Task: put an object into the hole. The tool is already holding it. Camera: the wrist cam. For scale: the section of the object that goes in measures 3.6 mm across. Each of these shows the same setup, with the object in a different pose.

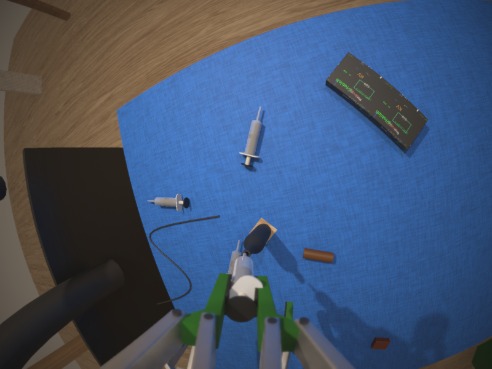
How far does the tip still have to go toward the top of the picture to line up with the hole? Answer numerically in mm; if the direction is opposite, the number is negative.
-4.4
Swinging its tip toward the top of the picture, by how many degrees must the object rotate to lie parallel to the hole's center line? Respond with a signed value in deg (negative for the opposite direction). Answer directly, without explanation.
-6
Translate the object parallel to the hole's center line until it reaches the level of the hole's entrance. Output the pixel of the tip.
(247, 249)

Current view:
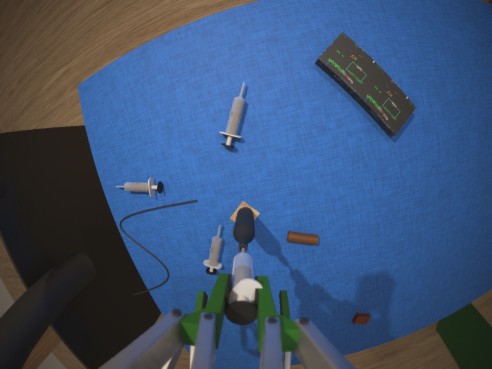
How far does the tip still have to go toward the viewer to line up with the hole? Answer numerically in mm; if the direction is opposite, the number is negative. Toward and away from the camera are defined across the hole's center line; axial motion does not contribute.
-0.2
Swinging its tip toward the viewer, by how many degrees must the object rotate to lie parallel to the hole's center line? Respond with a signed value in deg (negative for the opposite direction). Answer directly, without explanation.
-4
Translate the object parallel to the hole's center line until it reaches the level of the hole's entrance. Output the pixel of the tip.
(243, 248)

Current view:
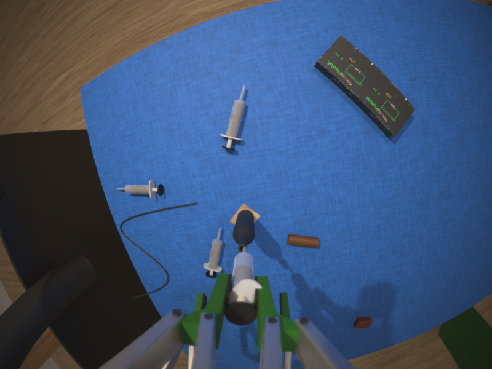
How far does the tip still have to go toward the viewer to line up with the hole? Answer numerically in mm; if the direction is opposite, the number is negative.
-0.9
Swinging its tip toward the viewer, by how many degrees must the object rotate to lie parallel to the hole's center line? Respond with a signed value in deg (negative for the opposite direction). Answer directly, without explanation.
-6
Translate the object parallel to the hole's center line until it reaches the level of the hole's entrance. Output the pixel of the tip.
(244, 247)

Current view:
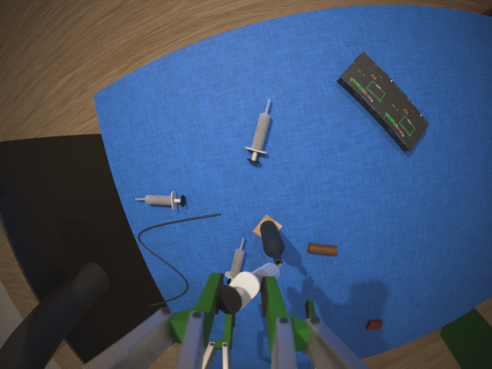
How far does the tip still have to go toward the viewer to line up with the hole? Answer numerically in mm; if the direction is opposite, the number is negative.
-3.1
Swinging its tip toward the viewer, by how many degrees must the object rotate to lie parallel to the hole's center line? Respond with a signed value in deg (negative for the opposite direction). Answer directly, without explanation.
+17
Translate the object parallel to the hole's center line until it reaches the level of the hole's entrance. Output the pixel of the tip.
(279, 259)

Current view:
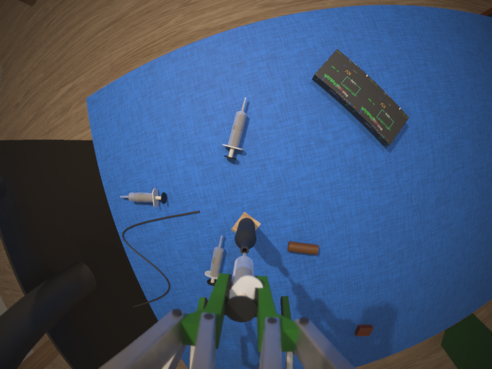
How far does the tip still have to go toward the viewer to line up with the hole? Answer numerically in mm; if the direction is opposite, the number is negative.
+1.8
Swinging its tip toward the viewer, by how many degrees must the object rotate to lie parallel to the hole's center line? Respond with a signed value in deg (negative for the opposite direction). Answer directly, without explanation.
-4
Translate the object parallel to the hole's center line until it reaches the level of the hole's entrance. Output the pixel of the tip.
(244, 252)

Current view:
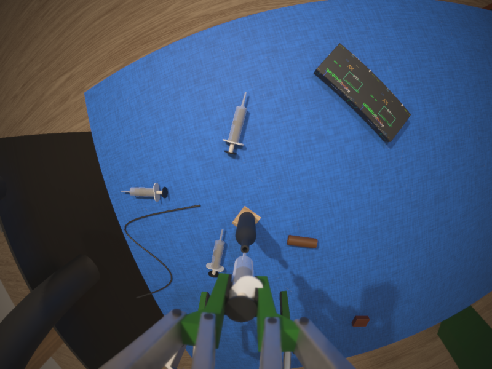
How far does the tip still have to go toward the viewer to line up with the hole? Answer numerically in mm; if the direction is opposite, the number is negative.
0.0
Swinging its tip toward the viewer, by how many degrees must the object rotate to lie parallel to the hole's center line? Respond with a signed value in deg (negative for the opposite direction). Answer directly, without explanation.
0
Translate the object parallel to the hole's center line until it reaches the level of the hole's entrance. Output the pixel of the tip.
(244, 249)

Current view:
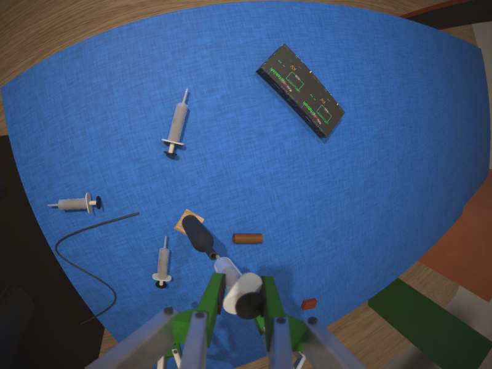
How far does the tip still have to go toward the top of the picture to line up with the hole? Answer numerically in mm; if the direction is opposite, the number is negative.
-0.8
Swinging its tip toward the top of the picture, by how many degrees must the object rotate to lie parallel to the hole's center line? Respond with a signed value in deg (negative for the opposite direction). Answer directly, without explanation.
+2
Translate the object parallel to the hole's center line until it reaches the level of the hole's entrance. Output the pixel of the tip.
(216, 255)

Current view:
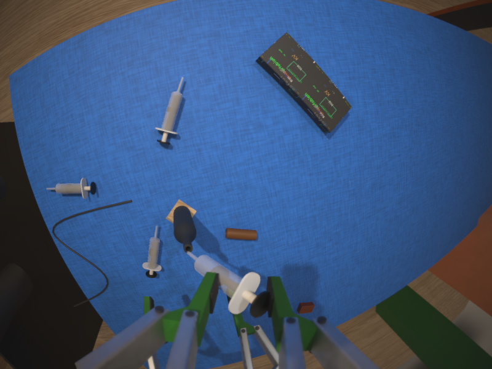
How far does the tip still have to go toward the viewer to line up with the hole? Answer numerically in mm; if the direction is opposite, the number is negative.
+1.8
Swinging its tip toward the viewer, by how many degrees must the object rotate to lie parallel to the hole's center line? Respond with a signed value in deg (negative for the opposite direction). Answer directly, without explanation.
-6
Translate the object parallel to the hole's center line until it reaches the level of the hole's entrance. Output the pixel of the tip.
(188, 250)
